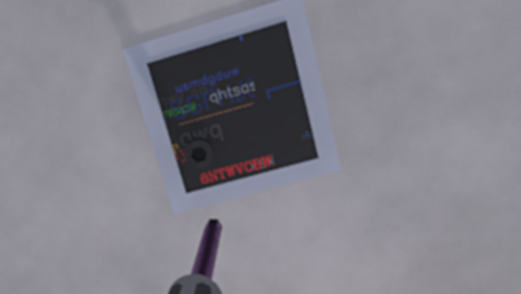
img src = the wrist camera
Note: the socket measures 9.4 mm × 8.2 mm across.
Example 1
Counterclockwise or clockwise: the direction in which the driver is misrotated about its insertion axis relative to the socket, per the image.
clockwise

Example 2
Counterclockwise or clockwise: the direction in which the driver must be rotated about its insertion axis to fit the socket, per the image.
counterclockwise

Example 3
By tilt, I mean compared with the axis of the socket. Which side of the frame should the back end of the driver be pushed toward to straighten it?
Right

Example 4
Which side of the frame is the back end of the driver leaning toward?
Left

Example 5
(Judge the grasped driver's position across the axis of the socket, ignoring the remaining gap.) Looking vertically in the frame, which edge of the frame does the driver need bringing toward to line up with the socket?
The top edge

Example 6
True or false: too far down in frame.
True

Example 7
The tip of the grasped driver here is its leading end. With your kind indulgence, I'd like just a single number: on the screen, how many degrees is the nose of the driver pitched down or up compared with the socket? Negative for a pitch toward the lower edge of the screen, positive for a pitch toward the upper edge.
+2°

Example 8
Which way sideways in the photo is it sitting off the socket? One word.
right
